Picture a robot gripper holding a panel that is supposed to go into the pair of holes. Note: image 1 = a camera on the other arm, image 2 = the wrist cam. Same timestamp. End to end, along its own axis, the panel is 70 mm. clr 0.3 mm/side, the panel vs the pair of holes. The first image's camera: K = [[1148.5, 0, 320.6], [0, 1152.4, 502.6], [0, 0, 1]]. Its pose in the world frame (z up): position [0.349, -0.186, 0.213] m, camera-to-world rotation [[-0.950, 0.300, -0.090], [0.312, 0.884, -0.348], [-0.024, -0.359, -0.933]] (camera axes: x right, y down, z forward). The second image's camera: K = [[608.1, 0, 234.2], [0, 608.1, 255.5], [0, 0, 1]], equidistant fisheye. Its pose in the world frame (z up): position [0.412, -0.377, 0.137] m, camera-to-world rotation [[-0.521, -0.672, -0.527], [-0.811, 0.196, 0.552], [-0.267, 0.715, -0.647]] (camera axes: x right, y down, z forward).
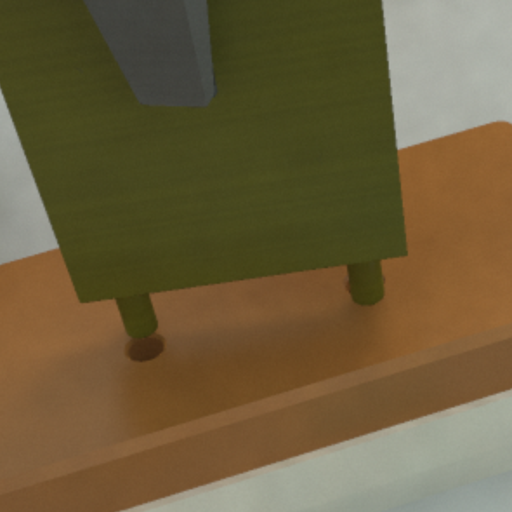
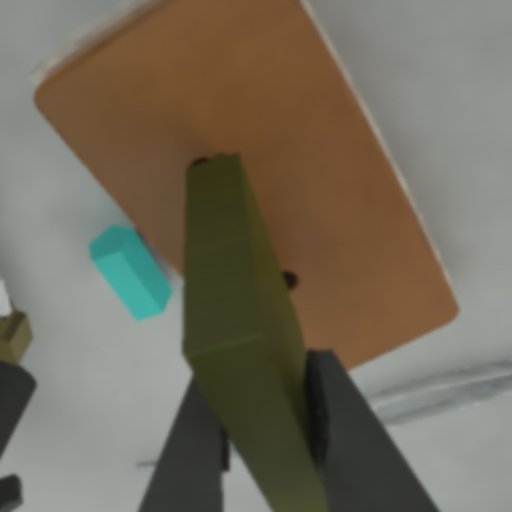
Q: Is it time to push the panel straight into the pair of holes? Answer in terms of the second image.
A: Not yet. Turn the panel 14 degrees anticlockwise, as seen from its rear end. Then push it straight in.
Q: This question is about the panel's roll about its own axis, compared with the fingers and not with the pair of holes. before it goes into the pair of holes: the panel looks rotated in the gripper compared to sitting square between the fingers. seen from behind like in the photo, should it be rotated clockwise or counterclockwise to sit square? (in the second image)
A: clockwise
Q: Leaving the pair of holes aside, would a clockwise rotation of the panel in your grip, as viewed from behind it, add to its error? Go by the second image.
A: No
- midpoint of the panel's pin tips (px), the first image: (254, 313)
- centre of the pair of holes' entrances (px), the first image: (255, 314)
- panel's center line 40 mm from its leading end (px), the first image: (209, 114)
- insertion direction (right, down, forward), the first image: [0.14, 0.66, 0.74]
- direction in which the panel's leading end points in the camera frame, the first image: [0.14, 0.66, 0.74]
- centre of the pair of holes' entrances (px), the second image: (247, 229)
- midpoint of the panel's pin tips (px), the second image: (247, 230)
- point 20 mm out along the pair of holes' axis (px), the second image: (253, 277)
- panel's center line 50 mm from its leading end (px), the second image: (264, 371)
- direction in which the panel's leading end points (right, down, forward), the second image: [-0.05, -0.59, 0.81]
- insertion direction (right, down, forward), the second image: [-0.05, -0.59, 0.81]
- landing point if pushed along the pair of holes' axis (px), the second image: (247, 229)
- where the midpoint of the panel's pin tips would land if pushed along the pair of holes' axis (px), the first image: (255, 314)
